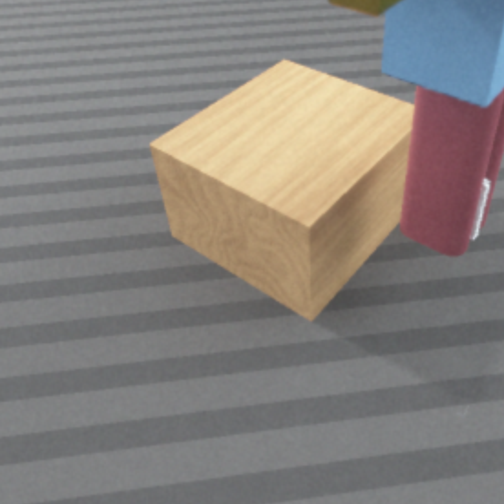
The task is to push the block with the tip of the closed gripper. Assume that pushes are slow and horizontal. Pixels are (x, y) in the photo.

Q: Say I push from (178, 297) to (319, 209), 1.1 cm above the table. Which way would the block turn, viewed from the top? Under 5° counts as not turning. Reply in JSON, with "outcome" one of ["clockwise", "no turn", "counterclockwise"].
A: {"outcome": "counterclockwise"}
